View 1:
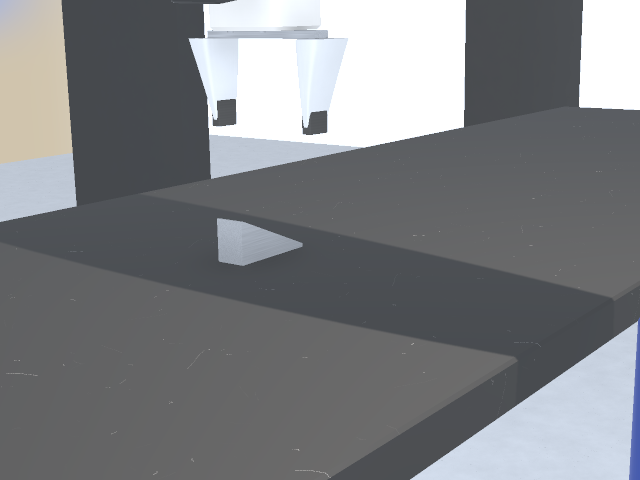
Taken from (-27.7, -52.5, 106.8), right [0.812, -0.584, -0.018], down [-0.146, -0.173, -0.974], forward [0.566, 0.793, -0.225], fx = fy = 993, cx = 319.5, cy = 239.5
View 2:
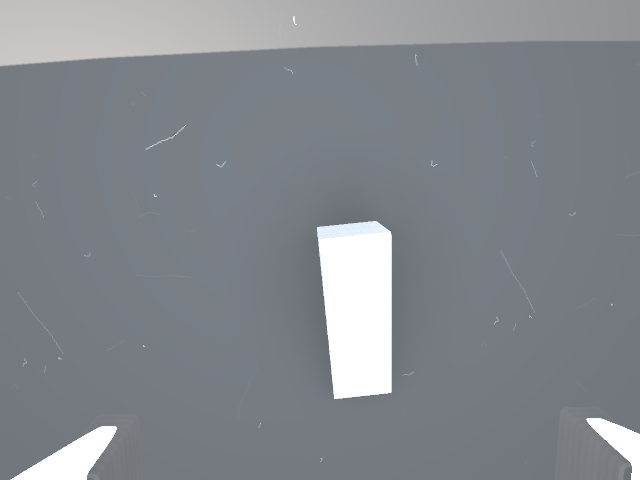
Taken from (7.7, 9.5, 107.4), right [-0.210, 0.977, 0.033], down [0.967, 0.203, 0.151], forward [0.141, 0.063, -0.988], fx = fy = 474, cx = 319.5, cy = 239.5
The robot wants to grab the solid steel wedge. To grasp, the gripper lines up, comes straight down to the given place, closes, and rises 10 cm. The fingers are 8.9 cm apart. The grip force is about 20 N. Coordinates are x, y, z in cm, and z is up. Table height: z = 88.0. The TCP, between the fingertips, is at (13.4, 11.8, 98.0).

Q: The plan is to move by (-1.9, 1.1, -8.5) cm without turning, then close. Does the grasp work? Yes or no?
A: Yes

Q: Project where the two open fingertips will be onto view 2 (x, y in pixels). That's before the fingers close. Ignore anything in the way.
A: (254, 283) and (482, 282)

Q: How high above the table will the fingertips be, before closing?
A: 1.5 cm
